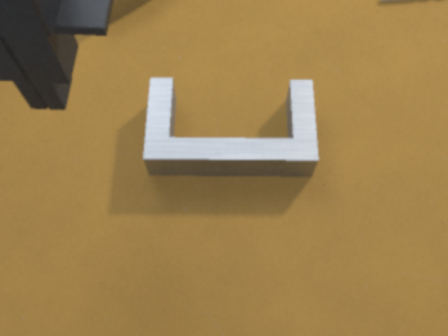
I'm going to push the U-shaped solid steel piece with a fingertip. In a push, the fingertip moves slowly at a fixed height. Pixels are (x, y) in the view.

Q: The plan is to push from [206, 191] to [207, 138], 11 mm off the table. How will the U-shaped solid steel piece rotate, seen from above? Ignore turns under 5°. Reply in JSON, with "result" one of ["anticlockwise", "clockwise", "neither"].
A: {"result": "clockwise"}
